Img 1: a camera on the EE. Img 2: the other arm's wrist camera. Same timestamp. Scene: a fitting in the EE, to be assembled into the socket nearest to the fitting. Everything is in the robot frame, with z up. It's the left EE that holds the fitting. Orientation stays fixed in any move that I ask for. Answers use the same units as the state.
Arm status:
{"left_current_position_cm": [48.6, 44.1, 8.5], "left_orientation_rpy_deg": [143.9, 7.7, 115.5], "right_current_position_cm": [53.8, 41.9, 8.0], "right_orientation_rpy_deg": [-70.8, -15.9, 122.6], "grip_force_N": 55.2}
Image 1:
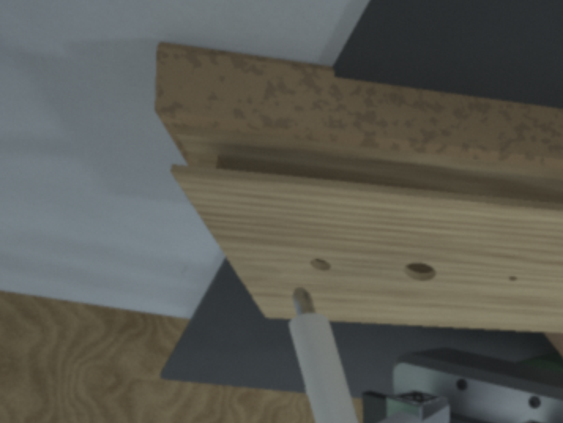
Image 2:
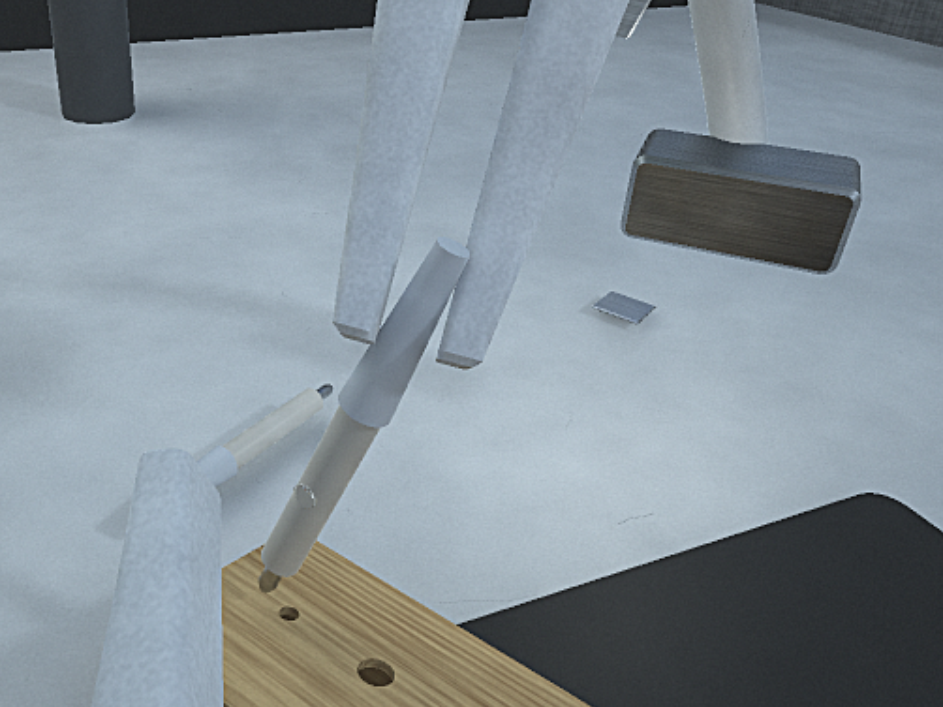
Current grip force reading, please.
55.2 N
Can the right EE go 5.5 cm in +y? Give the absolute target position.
[53.8, 47.4, 8.0]
